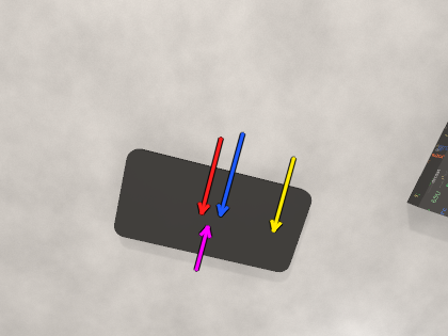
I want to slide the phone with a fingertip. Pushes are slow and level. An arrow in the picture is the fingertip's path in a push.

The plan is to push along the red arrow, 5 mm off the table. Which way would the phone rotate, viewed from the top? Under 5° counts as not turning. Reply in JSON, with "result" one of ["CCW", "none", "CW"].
{"result": "CCW"}
